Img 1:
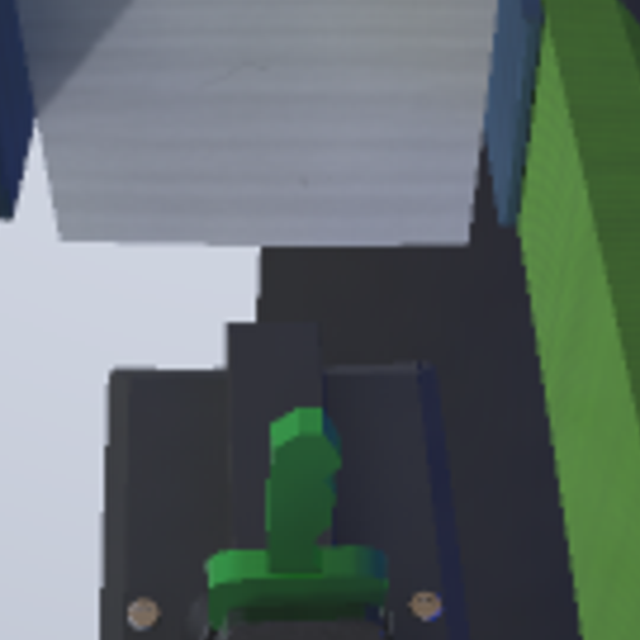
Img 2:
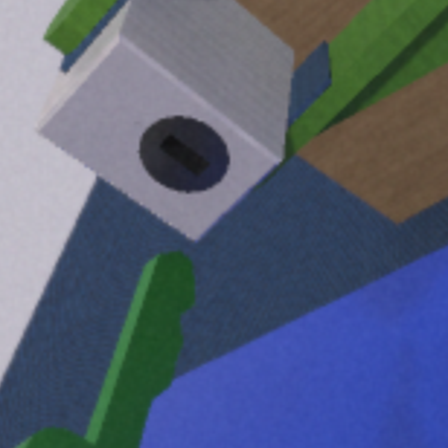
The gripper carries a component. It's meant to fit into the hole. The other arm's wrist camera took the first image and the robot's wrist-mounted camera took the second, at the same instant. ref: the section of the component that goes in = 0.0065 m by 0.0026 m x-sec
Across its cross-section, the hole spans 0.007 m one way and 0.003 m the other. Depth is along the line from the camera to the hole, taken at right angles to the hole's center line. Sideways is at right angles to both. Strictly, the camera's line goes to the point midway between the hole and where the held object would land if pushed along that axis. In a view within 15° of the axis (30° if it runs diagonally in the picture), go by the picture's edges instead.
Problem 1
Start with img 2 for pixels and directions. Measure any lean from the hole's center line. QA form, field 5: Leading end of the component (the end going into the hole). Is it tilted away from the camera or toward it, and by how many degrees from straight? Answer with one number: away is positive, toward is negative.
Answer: -2°

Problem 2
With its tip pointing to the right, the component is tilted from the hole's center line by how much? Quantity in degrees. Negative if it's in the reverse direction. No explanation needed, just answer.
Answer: 3

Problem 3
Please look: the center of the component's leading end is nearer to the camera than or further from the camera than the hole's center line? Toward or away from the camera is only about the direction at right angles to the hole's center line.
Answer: nearer

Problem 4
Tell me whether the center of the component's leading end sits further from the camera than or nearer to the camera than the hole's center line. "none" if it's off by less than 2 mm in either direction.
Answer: nearer

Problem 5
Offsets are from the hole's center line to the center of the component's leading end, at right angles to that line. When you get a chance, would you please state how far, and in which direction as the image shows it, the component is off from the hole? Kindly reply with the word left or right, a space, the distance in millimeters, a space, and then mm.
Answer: right 2 mm
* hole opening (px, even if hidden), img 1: (309, 159)
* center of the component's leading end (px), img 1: (310, 420)
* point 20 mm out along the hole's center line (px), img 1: (308, 315)
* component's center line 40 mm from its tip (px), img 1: (296, 582)
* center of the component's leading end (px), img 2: (178, 260)
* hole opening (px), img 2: (184, 155)
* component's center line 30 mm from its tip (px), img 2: (122, 442)
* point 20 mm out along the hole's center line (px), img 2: (165, 236)
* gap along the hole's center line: 30 mm
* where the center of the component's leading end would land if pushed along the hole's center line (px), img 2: (205, 135)
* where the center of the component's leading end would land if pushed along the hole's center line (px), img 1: (312, 207)
